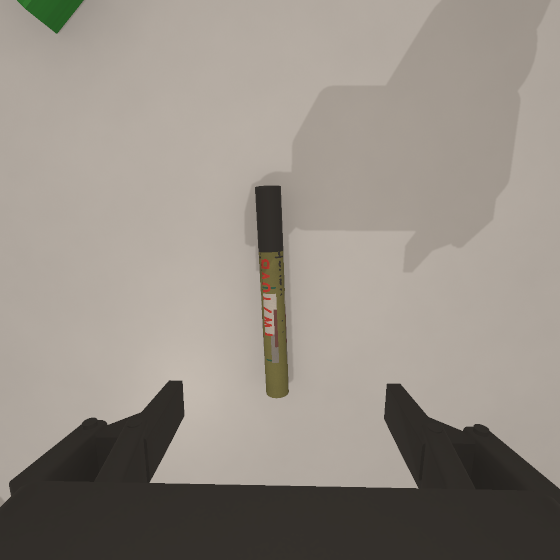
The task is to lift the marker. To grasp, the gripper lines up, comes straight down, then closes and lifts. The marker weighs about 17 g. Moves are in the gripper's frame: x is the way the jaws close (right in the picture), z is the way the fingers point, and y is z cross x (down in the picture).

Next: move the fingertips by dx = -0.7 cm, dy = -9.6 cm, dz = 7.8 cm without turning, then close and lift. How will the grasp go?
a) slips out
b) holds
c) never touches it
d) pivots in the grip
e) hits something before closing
b

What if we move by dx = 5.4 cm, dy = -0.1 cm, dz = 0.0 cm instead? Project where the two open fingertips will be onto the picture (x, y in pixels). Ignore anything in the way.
[305, 397] and [510, 401]

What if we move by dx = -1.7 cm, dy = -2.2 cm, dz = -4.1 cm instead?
[83, 407] and [375, 411]

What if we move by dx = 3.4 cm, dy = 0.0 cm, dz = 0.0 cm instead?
[259, 399] and [462, 402]

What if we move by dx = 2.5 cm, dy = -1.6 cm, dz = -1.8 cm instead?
[232, 388] and [469, 392]
